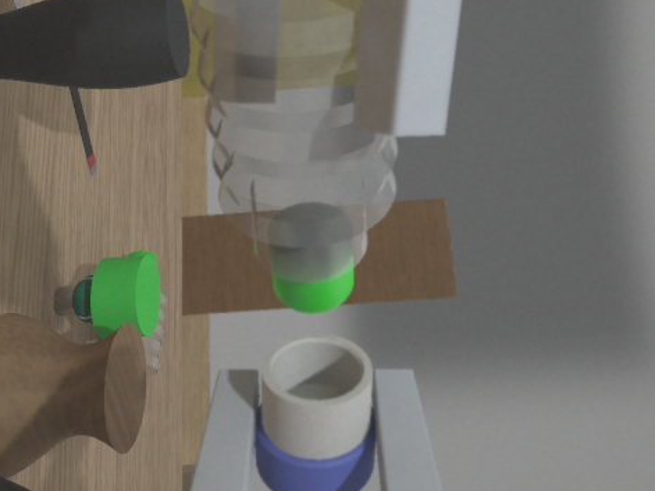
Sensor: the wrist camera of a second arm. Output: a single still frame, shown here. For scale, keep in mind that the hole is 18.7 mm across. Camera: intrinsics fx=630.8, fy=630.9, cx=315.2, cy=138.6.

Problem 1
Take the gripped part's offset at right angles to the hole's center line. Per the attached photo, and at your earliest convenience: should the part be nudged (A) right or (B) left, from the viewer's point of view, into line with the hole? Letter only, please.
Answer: A
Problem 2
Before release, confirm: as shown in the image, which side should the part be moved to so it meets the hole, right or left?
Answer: Right
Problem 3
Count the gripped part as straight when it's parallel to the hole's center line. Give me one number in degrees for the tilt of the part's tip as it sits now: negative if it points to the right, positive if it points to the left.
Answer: -3°
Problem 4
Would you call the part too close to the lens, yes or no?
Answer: No
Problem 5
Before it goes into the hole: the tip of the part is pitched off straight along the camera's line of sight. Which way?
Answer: Away from the lens
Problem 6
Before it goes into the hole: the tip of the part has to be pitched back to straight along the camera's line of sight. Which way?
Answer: Toward the lens
